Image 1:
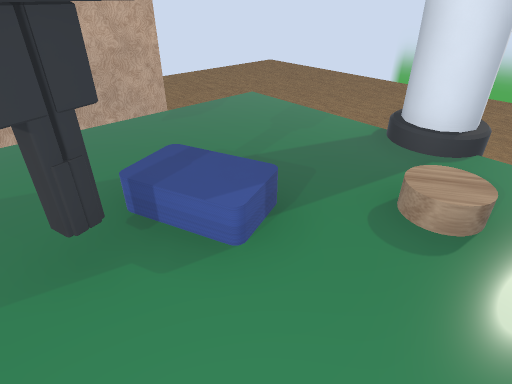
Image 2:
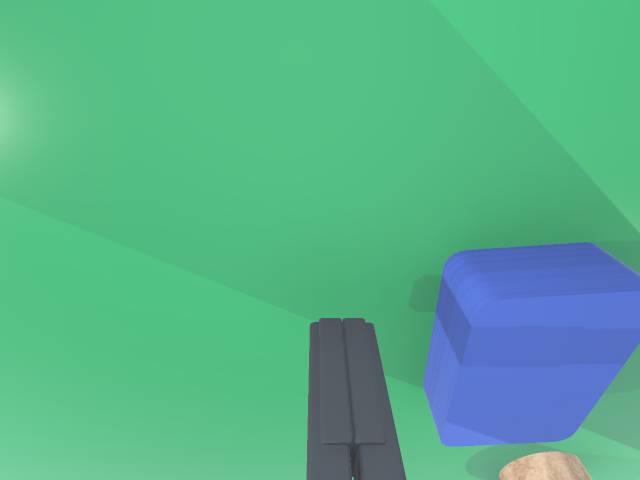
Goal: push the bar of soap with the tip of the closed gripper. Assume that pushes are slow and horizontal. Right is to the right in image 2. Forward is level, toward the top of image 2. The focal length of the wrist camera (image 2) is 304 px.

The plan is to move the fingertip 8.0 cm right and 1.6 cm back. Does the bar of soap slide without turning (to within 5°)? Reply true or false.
false

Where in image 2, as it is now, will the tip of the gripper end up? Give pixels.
[550, 362]

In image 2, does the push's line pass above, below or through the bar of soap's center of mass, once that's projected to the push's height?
Above it

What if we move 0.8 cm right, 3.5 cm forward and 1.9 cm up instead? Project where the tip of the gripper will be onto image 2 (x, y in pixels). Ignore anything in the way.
[385, 299]
